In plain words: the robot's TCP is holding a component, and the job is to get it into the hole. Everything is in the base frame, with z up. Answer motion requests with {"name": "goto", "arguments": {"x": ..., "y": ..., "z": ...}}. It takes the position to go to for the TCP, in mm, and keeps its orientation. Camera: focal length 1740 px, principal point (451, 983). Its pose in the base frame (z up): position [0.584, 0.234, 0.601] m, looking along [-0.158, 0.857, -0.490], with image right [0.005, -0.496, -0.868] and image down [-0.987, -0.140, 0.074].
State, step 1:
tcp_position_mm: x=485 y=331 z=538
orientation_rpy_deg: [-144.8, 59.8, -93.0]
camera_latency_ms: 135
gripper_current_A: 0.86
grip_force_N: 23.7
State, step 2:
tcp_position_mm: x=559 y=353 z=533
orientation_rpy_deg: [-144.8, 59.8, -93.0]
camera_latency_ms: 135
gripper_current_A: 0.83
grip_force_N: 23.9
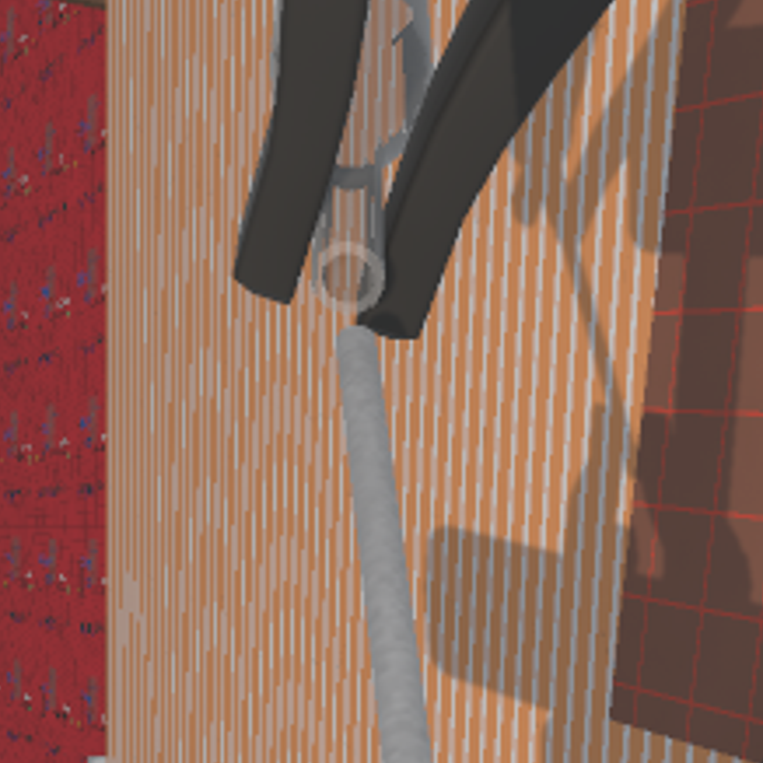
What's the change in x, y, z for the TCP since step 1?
x=74 y=22 z=-5

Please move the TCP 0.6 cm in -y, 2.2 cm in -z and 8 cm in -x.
{"name": "goto", "arguments": {"x": 479, "y": 347, "z": 511}}

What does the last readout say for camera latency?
135 ms
